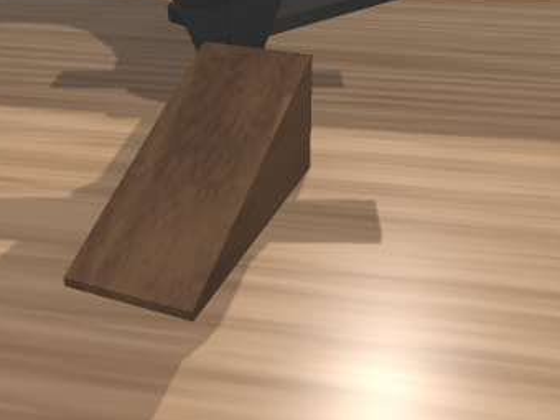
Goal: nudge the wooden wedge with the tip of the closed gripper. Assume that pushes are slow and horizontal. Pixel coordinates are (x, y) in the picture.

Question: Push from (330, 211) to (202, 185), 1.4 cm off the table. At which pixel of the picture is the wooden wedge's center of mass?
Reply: (220, 160)

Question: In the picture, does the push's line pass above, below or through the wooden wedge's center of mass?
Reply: Below it

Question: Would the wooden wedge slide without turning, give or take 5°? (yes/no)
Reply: no
